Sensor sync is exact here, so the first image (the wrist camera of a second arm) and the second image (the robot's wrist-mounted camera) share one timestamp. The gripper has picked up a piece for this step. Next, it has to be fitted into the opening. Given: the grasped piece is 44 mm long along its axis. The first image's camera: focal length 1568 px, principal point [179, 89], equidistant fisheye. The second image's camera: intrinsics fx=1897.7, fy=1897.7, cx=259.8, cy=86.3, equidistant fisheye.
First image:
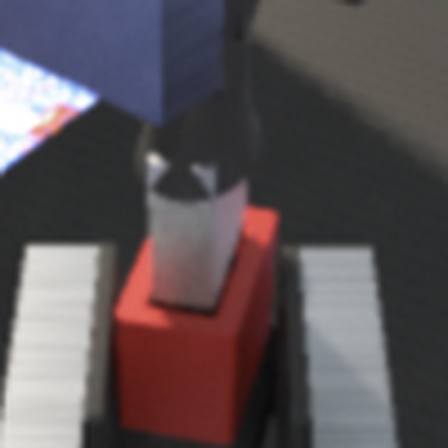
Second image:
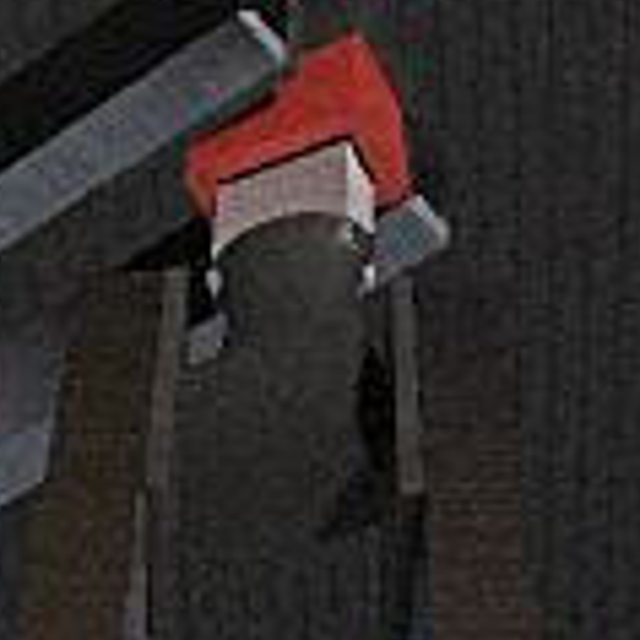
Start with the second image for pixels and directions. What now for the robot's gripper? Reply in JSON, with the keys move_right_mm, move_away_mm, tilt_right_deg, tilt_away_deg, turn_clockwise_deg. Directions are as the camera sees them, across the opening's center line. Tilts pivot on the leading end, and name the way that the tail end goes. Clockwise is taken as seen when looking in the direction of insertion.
{"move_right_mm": -0.1, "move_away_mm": 0.1, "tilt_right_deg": 1, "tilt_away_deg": 0, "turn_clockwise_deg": 0}
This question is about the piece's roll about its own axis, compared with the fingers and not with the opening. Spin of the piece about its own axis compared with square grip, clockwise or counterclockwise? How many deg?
26 deg counterclockwise
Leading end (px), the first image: [199, 260]
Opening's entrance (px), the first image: [199, 263]
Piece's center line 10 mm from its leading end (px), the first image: [199, 175]
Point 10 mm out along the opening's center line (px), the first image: [200, 178]
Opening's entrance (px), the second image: [294, 184]
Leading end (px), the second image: [295, 185]
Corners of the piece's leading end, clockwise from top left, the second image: [223, 186], [345, 141], [368, 184], [247, 228]
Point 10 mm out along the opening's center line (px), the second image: [292, 245]
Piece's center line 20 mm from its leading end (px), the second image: [289, 312]
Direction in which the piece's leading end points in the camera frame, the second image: [0.04, -0.53, 0.85]
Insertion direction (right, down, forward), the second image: [0.03, -0.53, 0.85]
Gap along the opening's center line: 0 mm
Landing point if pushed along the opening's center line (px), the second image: [295, 184]
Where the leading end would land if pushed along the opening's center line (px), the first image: [199, 262]
